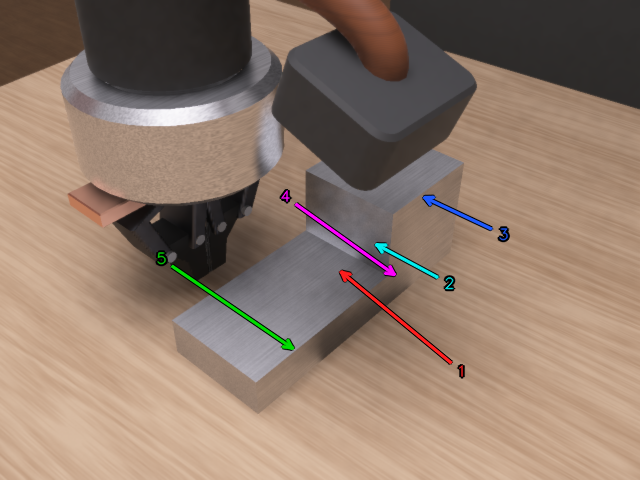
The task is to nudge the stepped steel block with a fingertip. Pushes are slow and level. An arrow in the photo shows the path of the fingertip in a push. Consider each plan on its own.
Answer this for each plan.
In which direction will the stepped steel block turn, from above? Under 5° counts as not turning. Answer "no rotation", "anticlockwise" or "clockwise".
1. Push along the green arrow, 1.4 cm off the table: anticlockwise
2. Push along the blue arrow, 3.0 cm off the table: anticlockwise
